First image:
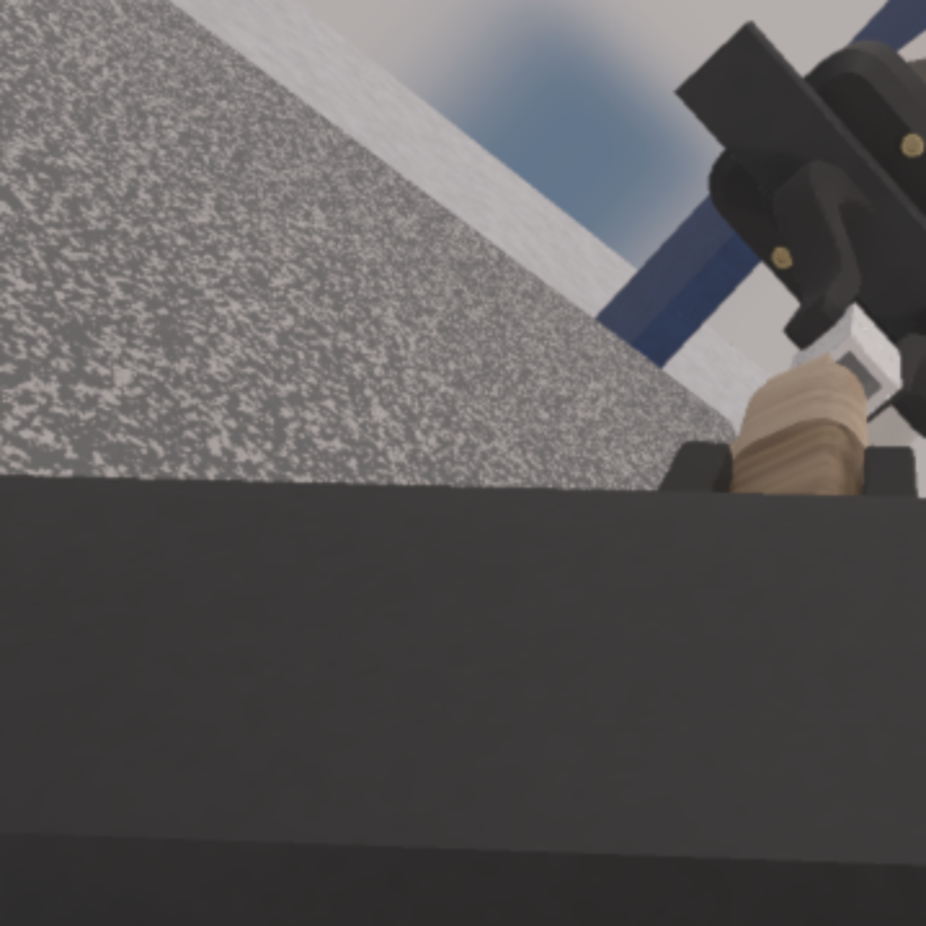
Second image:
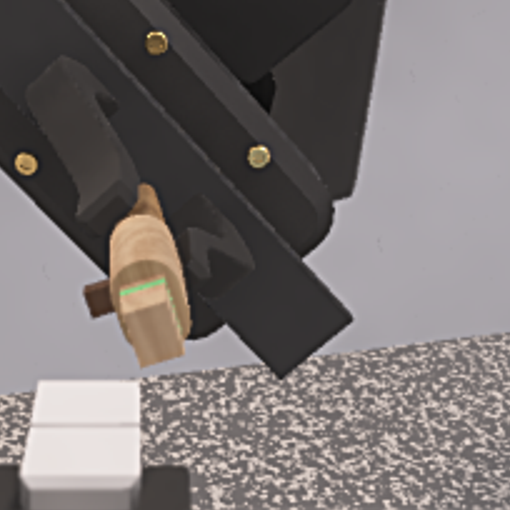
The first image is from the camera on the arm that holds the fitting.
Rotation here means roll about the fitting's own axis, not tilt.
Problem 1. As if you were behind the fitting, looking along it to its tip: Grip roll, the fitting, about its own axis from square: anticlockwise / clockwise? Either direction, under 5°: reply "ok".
anticlockwise
